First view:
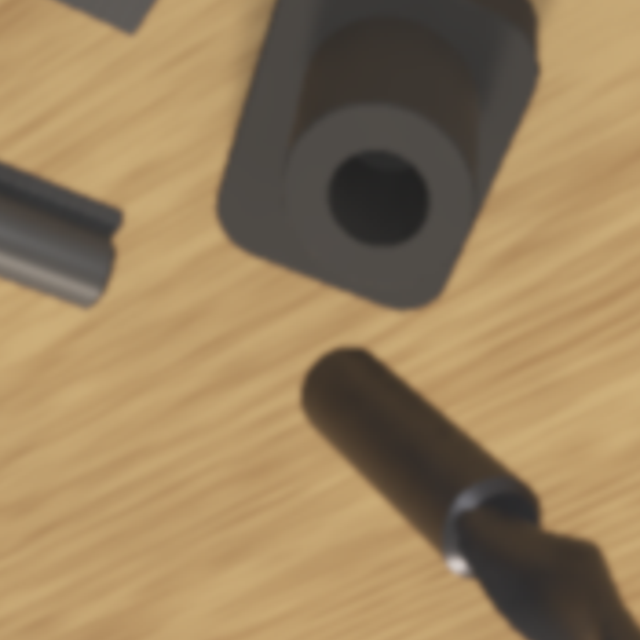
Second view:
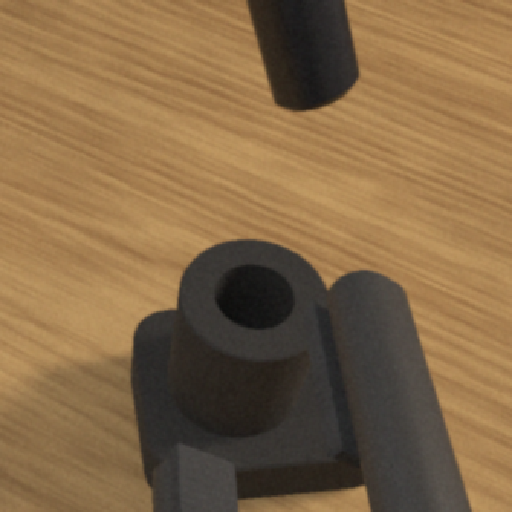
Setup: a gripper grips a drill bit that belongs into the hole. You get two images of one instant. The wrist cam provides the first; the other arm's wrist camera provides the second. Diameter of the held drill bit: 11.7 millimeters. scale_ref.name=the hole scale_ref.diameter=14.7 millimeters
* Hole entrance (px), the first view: (378, 199)
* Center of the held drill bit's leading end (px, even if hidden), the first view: (341, 388)
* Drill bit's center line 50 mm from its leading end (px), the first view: (536, 569)
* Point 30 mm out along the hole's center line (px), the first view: (364, 315)
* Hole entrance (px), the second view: (254, 296)
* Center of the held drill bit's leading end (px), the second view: (317, 93)
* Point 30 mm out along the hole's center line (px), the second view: (286, 174)
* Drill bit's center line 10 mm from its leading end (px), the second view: (300, 20)
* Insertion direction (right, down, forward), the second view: [-0.05, 0.50, 0.87]
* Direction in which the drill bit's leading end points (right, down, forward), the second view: [0.35, 0.71, 0.61]
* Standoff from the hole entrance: 46 mm
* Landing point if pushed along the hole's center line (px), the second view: (260, 302)
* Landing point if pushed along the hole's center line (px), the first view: (367, 200)
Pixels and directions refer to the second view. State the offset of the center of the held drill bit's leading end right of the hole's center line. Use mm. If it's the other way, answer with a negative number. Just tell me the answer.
1
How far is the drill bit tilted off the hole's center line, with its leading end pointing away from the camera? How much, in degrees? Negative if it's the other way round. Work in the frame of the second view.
-12
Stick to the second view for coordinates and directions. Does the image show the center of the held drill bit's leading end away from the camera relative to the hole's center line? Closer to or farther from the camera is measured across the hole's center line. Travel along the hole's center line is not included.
No
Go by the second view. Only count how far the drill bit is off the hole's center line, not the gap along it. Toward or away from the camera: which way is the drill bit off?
Toward the camera
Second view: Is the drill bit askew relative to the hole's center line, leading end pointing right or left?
Right
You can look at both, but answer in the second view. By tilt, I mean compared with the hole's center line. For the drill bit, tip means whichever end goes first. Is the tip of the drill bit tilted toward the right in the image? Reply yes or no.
yes
